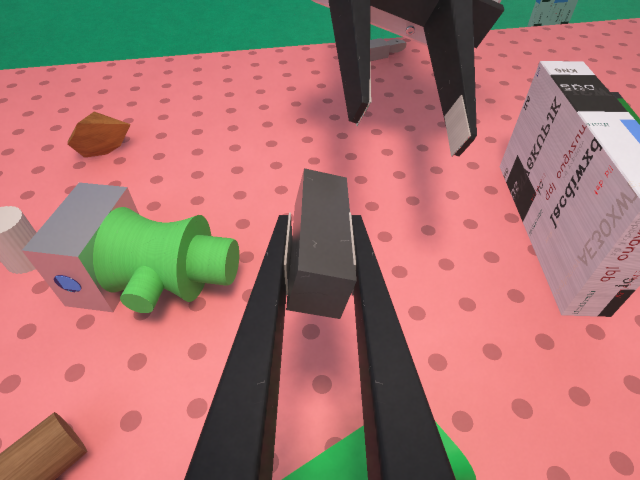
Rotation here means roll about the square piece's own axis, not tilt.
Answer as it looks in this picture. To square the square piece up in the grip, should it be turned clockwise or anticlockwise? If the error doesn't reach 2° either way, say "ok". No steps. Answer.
anticlockwise
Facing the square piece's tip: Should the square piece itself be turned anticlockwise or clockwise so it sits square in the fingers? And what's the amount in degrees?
14.1° clockwise
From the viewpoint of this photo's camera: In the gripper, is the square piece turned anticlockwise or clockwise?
clockwise
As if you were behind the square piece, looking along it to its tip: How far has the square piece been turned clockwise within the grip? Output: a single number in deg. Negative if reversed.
14.1
